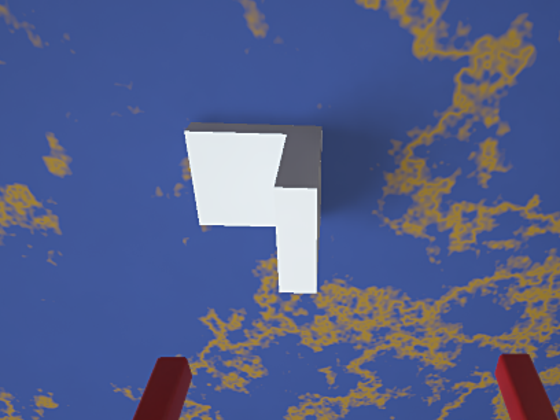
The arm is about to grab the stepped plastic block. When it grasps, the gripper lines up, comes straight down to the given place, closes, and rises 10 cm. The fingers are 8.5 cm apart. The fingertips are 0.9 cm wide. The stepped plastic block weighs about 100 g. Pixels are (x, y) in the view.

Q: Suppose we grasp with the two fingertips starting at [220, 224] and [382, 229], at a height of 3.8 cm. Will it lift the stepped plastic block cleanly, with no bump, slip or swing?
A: Yes
